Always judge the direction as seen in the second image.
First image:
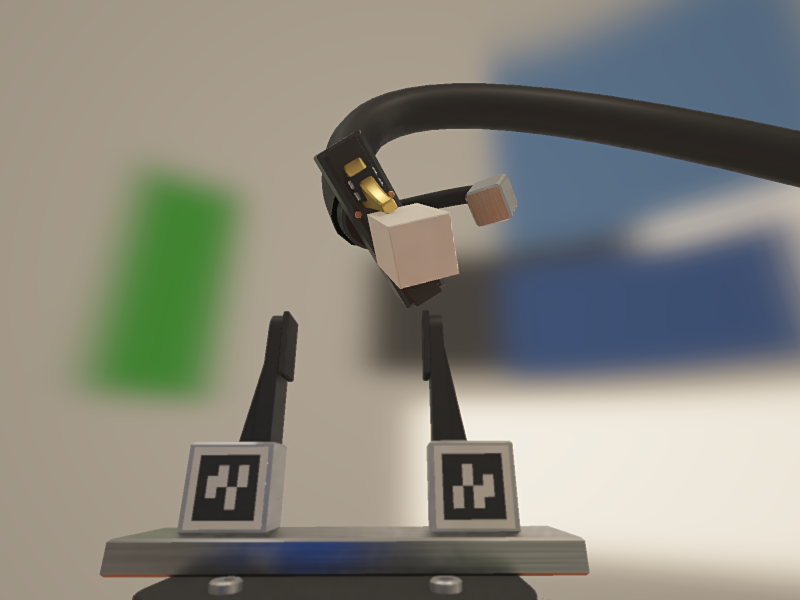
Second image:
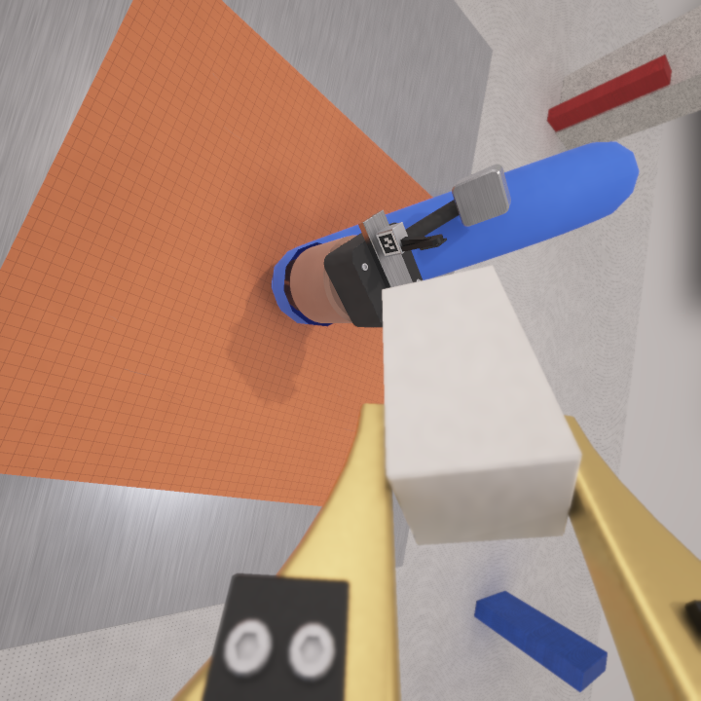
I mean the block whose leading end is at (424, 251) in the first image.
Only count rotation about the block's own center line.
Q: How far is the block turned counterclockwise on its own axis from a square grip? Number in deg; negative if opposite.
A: 19
